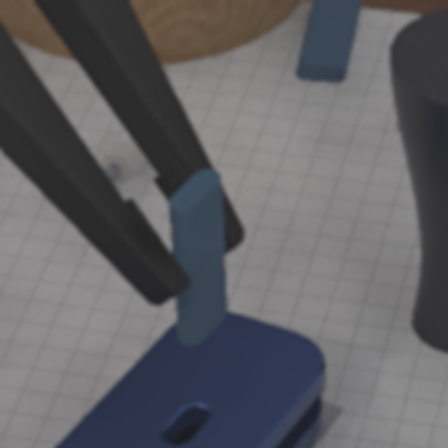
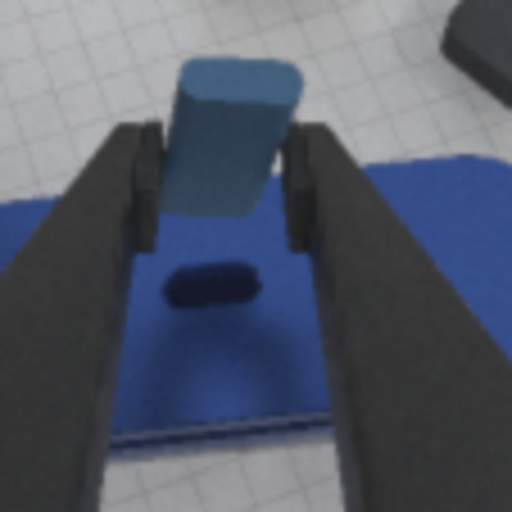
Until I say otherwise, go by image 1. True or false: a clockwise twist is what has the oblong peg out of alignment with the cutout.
True
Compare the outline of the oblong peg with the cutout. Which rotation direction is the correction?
Counterclockwise
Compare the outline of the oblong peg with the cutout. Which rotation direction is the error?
Clockwise
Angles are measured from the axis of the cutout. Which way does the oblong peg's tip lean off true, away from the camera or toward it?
Away
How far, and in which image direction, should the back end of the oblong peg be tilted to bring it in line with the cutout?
3° to the right
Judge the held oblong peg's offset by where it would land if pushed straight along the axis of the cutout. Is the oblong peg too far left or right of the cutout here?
right
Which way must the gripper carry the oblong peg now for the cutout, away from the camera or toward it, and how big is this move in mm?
Away from the camera, 1.9 mm.
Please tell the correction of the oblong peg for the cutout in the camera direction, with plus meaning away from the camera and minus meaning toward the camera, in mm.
+1.9 mm
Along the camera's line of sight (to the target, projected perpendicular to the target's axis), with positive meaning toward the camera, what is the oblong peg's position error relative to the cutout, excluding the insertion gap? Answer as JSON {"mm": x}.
{"mm": 1.9}
